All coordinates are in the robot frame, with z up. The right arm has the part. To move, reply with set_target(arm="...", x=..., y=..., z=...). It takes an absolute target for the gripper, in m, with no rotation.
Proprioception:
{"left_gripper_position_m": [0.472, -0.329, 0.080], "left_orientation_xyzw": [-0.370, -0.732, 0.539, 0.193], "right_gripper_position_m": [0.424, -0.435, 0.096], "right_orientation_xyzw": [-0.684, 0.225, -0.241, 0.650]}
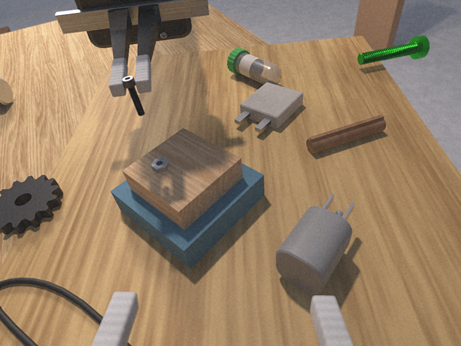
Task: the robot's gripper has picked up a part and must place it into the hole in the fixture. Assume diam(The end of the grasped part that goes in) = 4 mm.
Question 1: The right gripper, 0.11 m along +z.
set_target(arm="right", x=0.424, y=-0.435, z=0.206)
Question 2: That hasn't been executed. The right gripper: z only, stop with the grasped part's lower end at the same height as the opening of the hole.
set_target(arm="right", x=0.424, y=-0.435, z=0.059)
